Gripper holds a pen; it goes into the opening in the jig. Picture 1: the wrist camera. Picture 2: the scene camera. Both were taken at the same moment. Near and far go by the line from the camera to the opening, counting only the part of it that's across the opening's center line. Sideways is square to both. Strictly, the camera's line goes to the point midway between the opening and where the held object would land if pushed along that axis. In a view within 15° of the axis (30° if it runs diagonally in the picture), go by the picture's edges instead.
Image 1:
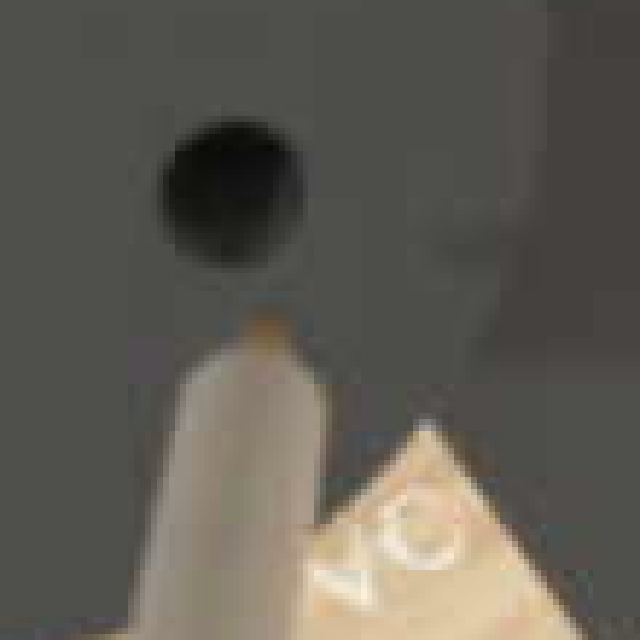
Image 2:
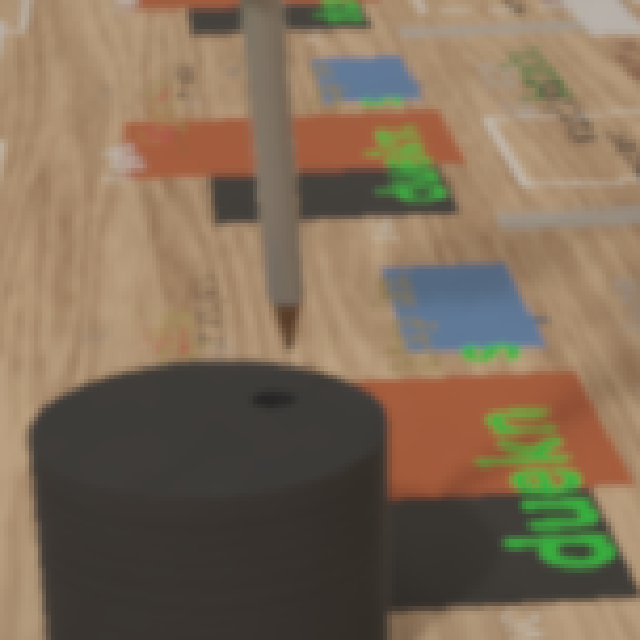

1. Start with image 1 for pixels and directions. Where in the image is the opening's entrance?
(234, 196)

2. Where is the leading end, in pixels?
(267, 316)

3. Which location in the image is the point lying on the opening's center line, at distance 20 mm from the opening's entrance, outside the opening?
(275, 310)

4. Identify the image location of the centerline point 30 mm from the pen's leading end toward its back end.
(226, 569)

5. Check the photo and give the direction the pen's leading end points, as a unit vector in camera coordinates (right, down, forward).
[0.17, -0.54, 0.82]

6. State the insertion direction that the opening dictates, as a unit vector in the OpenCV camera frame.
[-0.01, -0.49, 0.87]

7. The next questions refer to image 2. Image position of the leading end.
(290, 351)

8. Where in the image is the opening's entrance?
(273, 398)

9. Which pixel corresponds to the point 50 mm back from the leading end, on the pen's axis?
(271, 120)

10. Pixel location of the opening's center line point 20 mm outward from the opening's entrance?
(269, 304)

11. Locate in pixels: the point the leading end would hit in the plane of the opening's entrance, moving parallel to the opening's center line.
(291, 400)

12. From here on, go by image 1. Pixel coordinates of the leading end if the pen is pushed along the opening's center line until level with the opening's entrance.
(247, 257)

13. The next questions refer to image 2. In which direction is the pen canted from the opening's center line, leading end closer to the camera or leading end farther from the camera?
Farther

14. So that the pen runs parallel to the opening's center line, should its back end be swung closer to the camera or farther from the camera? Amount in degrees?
Farther, 11 degrees

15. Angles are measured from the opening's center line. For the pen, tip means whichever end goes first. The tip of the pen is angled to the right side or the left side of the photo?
It is angled to the right side.

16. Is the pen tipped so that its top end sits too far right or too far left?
left

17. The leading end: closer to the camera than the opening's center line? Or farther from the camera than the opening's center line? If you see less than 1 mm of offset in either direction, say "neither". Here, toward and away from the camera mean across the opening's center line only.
Closer

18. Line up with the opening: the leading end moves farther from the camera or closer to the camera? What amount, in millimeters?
Farther, 1 mm
